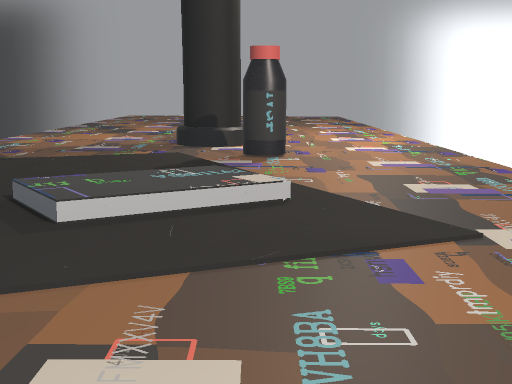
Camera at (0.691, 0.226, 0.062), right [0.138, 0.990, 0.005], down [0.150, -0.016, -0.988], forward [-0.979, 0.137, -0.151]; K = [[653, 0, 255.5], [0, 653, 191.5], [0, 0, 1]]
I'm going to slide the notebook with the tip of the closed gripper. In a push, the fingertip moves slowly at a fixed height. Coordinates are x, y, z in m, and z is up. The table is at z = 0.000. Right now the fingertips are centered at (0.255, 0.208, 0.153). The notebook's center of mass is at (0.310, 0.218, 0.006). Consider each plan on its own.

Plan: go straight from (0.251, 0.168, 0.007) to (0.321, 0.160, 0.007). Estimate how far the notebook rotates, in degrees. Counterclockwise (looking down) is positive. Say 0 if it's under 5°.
24

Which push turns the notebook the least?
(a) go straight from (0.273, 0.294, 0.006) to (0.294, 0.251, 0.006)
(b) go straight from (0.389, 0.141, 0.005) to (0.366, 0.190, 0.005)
(a)

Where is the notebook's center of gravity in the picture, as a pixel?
(151, 189)

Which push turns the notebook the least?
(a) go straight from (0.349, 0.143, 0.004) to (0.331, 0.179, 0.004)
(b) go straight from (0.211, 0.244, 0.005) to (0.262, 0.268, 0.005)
(a)

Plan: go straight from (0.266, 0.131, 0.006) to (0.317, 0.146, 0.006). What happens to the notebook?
It slides, and turns counterclockwise by about 15° (seen from above).

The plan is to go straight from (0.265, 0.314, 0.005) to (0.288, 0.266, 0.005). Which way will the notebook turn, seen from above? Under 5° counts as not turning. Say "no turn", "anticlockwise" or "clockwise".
no turn

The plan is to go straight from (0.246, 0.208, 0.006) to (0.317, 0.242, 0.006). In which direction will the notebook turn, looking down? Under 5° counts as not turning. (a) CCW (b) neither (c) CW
c

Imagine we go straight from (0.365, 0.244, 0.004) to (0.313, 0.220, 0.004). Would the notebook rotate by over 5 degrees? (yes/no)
no

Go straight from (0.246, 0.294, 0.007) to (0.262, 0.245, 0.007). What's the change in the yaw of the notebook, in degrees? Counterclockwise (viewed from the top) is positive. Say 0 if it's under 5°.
11

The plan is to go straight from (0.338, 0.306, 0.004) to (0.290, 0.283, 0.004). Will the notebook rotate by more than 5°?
Yes
